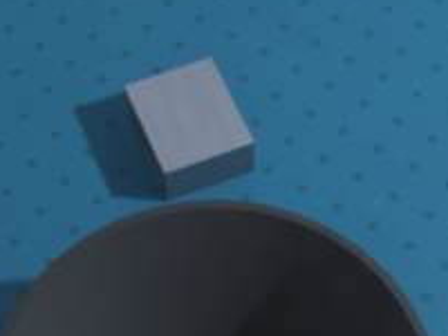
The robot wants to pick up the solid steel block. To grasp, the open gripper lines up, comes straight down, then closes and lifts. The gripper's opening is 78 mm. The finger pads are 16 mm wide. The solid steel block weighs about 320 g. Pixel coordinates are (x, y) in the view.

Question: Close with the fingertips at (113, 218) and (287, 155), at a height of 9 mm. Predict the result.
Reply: It's held firmly, and lifts cleanly.
